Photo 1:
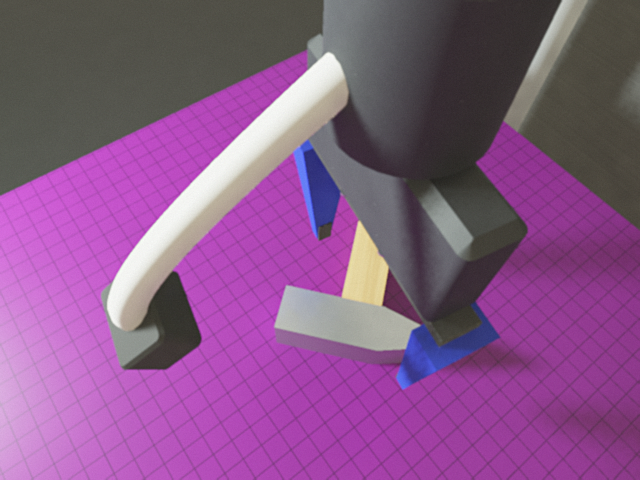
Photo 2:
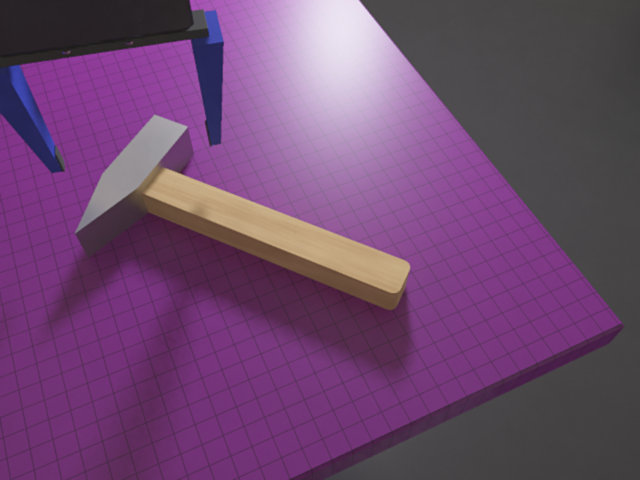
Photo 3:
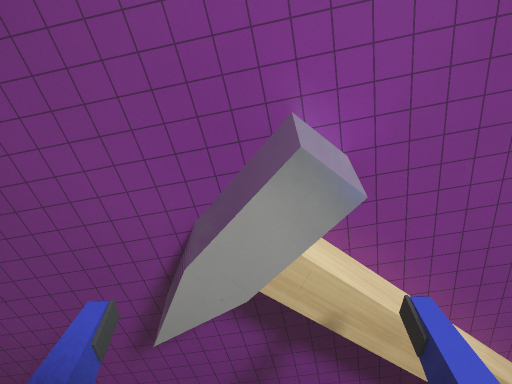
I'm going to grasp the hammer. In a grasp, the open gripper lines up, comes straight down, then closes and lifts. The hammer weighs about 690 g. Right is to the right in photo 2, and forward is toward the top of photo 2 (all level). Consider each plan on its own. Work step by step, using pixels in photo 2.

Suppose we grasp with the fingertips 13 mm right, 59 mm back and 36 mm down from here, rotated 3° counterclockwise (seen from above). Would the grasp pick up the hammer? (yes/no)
Open fingertips: [81, 272] and [224, 238]
Their height above the table: 9 mm
Way in: a finger hits the hammer at [222, 225].
Answer: no

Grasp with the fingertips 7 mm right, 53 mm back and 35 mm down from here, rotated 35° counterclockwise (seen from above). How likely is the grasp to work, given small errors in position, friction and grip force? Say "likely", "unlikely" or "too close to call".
Open fingertips: [89, 293] and [199, 204]
Their height above the table: 10 mm
Way in: a finger hits the hammer at [201, 196].
Answer: unlikely
